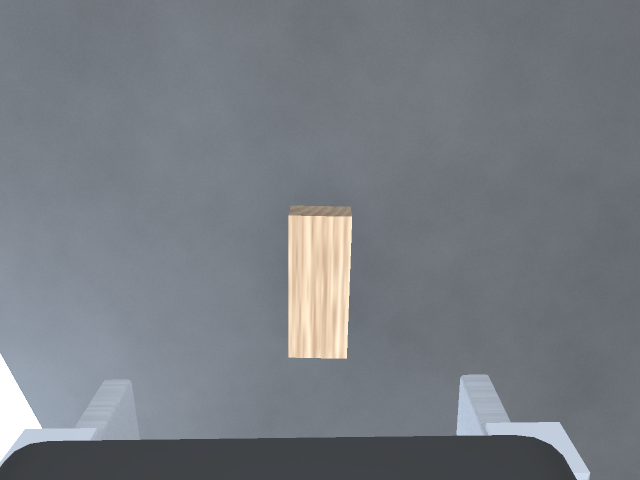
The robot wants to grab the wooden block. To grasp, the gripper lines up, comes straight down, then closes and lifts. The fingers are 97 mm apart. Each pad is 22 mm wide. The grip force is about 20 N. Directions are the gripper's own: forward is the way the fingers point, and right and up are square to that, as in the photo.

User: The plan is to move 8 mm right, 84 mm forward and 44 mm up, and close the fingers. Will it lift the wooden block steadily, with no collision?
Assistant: Yes

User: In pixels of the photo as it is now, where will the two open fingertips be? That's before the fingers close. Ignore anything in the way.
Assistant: [203, 197] and [438, 192]

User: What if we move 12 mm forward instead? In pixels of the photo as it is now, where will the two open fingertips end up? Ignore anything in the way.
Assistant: [148, 385] and [449, 381]
